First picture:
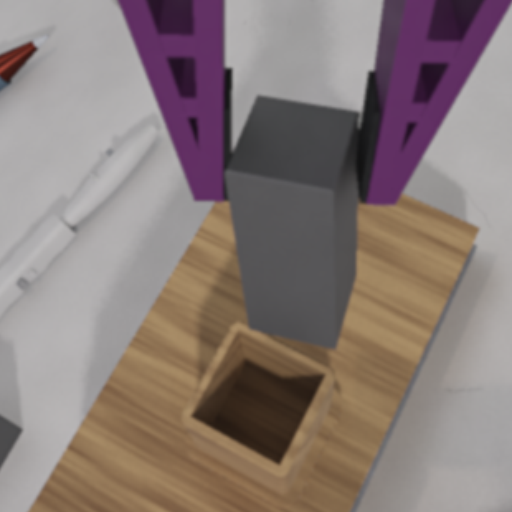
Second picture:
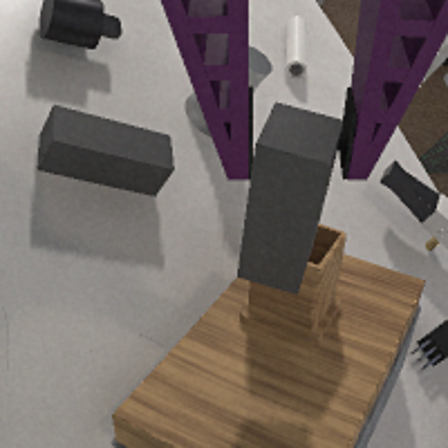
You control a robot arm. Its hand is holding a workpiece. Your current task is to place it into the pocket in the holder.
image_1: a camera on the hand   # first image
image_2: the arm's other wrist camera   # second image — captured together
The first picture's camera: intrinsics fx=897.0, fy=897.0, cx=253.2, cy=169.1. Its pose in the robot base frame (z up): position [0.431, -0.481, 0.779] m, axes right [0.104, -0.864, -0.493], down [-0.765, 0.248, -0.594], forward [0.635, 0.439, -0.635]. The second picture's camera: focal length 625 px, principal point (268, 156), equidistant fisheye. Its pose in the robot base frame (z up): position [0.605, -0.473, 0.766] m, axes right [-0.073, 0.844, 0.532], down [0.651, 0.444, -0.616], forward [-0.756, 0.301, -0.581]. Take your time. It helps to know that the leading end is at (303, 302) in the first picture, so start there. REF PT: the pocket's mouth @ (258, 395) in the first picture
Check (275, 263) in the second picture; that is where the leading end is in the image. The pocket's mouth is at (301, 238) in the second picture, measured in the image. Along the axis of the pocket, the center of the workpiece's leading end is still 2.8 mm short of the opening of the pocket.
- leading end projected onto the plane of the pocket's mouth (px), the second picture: (274, 272)
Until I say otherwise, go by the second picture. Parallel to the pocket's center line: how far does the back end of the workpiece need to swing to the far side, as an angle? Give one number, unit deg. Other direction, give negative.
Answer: 13
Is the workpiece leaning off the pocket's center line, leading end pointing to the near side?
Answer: no
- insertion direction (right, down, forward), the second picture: [-0.08, 0.88, 0.47]
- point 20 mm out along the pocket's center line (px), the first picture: (252, 363)
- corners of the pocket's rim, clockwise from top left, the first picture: (238, 329), (326, 373), (280, 465), (190, 416)
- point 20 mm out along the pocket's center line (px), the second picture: (310, 172)
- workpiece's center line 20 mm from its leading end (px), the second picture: (287, 205)
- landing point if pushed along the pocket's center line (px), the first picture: (303, 308)
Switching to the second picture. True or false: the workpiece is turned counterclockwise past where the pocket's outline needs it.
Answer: True
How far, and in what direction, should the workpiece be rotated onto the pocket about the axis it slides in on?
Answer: 12 degrees clockwise
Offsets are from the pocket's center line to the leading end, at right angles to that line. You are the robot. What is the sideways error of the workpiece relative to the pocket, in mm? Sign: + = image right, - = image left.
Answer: -5.6 mm
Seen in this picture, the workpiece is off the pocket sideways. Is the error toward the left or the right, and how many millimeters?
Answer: Toward the left, 5.6 mm
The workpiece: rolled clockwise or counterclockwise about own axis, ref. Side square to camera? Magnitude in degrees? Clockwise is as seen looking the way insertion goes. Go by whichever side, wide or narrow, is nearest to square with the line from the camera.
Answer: 6 degrees clockwise
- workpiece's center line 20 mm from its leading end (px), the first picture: (299, 232)
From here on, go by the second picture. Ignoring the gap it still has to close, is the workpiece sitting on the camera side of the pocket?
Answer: Yes
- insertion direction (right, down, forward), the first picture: [0.05, 0.45, 0.89]
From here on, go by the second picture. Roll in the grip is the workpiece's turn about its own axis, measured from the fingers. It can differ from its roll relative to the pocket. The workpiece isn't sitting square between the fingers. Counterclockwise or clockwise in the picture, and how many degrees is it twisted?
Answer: Clockwise, 17°
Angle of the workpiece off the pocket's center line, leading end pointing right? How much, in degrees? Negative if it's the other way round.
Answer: -4
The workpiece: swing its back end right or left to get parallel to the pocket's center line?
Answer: left
